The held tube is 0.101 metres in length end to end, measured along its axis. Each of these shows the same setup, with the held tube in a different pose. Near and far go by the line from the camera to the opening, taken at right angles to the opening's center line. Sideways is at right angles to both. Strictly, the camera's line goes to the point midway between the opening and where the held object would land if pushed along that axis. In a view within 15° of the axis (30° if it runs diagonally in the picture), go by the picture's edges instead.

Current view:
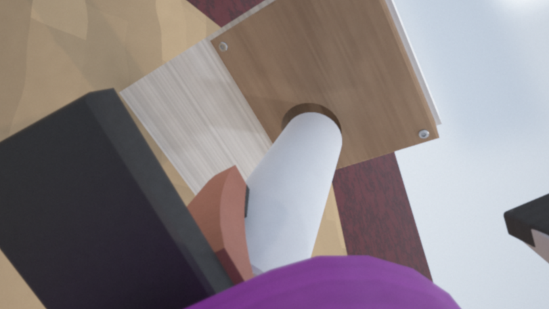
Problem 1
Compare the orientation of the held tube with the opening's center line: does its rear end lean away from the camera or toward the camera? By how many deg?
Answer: 8 degrees toward

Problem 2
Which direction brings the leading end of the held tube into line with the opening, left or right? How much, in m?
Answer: 0.002 m left

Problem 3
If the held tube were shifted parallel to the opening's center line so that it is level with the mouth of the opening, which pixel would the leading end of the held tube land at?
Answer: (316, 128)

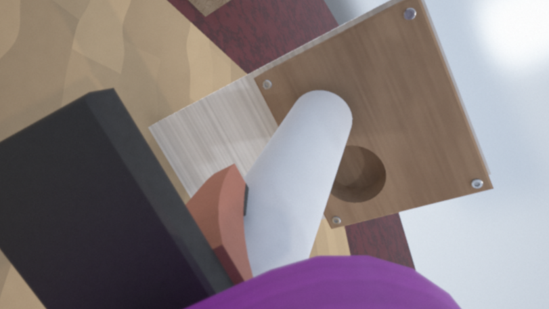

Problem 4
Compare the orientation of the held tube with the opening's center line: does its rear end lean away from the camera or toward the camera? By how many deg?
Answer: 9 degrees away

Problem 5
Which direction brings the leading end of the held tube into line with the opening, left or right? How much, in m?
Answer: 0.021 m right

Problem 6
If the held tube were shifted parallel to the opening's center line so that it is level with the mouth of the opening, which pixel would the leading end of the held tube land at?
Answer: (322, 116)

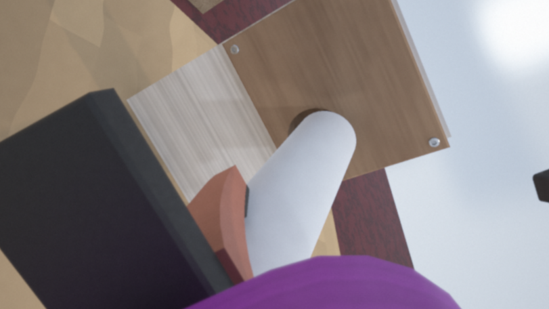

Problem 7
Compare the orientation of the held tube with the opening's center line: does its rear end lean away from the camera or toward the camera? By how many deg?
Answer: 3 degrees away

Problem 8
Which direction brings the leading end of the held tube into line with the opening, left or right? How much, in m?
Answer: 0.004 m left

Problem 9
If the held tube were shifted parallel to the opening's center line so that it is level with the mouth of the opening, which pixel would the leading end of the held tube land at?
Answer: (328, 132)

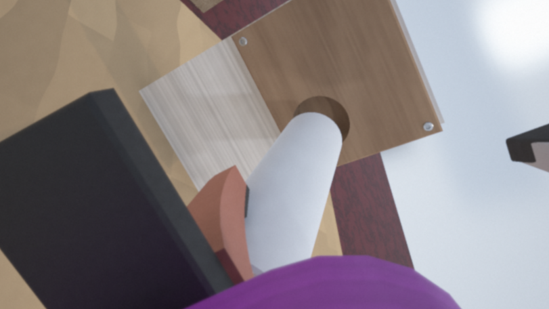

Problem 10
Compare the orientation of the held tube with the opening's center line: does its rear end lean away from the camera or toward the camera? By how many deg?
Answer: 0 degrees

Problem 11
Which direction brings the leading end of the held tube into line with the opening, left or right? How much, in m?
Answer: 0.000 m

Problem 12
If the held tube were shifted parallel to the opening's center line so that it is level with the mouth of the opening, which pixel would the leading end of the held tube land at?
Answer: (320, 124)

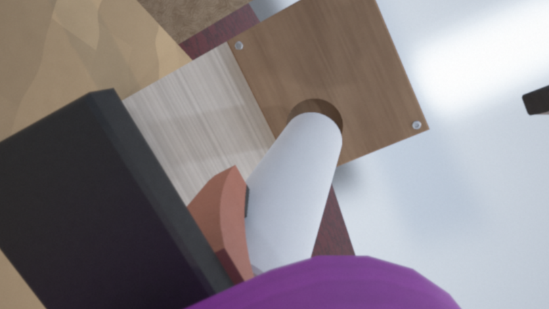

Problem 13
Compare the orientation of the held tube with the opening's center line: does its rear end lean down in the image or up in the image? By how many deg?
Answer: 7 degrees down

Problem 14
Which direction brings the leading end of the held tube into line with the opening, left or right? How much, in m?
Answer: 0.000 m

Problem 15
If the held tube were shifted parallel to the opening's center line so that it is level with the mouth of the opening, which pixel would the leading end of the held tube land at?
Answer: (314, 128)
